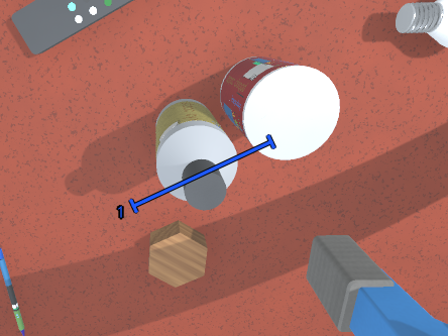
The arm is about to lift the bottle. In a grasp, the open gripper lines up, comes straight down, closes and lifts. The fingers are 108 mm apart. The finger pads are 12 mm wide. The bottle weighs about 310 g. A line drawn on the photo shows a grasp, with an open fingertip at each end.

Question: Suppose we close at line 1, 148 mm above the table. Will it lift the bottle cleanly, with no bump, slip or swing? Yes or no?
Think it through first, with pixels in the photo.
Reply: Open fingertips: (133, 205) and (271, 141)
Way in: clear.
The fingers overlap it by 21 mm from their tips.
Width at the pads: 27 mm
Once gripped, the pads press on it head-on.
Weight: about 310 g
Center of mass: (191, 146), 4 mm horizontally from the middle of where it's gripped
The pads can hold that.
Answer: Yes
